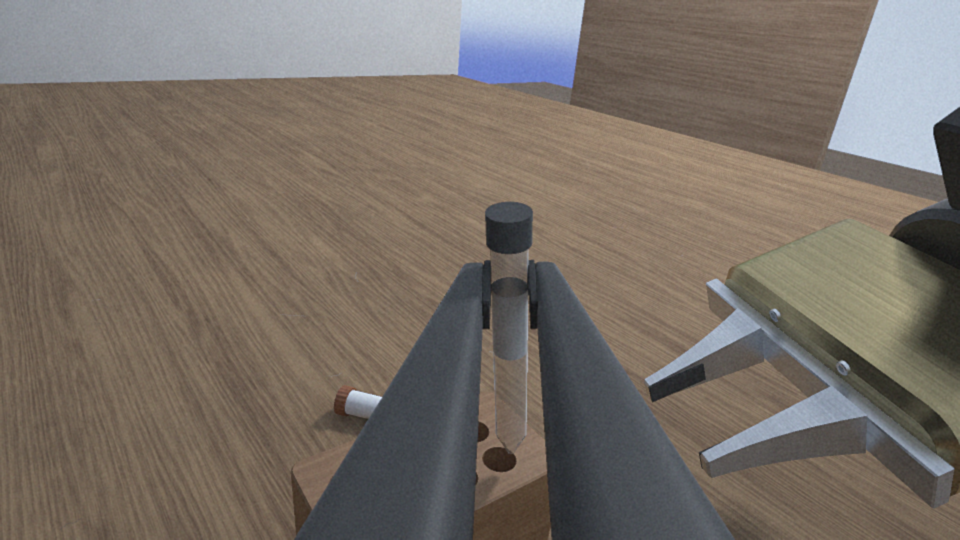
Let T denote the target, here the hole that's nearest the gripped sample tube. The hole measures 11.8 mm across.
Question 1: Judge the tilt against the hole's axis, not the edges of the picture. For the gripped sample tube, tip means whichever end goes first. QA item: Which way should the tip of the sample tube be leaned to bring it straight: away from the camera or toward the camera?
The tip should be leaned 7° toward the camera.

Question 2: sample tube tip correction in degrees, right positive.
-6

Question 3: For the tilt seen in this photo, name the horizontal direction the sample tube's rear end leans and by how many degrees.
Left, 6°

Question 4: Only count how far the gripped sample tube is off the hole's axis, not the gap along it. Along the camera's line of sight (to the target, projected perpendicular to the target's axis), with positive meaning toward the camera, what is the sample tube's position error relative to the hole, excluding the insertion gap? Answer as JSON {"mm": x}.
{"mm": 2.4}

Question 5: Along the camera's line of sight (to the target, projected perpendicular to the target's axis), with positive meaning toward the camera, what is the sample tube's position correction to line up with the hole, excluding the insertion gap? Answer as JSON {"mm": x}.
{"mm": -2.4}

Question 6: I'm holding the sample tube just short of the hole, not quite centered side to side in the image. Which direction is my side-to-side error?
Rightward.

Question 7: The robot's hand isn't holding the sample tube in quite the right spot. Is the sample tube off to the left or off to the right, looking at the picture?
It's off to the right.

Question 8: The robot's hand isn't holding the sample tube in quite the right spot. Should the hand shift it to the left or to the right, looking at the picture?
It should shift it to the left.
